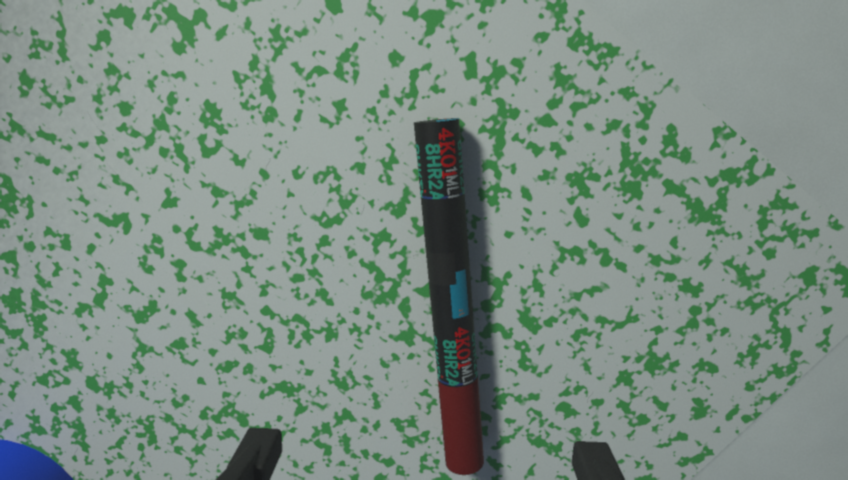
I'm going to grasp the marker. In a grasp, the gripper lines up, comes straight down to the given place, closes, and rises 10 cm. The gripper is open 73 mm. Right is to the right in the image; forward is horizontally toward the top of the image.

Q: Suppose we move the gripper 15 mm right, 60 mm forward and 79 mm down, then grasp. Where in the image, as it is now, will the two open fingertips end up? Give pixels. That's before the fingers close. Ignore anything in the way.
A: (373, 162) and (573, 168)

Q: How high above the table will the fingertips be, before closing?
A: 4 mm

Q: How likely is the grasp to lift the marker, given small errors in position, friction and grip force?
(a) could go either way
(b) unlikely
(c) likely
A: c

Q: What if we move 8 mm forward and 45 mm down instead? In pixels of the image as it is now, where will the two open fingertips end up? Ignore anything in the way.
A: (319, 333) and (540, 341)

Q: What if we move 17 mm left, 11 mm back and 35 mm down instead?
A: (264, 401) and (490, 410)
